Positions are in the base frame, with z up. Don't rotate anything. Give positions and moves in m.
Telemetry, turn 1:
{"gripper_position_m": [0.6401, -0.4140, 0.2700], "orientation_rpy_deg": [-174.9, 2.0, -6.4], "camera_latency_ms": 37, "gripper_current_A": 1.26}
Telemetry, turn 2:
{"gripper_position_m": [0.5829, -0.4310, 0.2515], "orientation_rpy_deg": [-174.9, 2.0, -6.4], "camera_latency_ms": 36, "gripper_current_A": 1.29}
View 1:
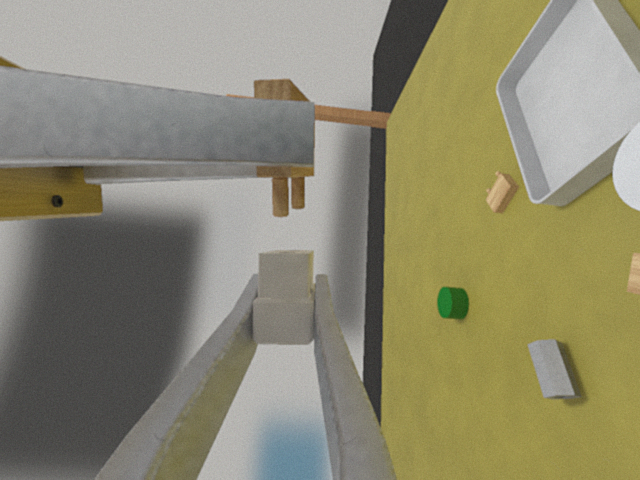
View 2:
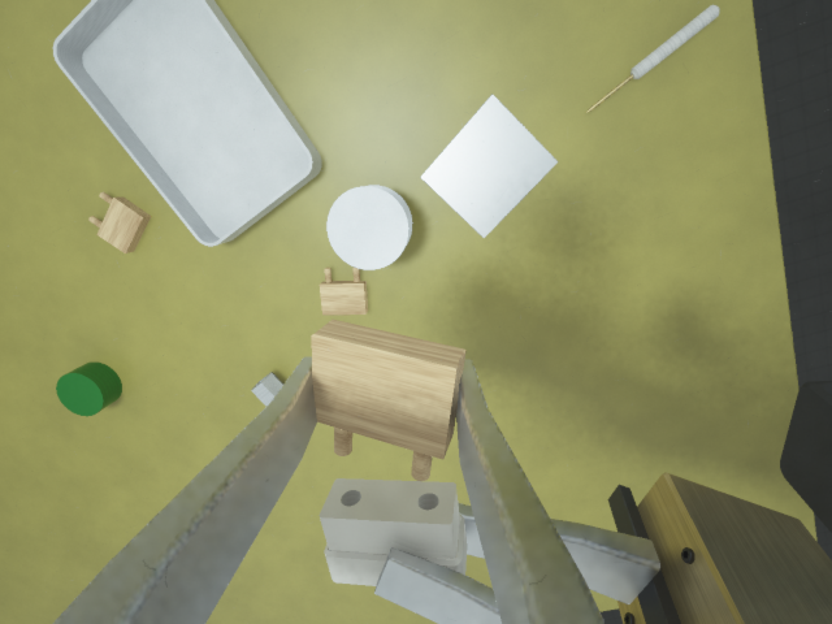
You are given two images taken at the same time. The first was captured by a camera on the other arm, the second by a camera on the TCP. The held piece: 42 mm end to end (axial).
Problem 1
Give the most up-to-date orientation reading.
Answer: [-174.9, 2.0, -6.4]
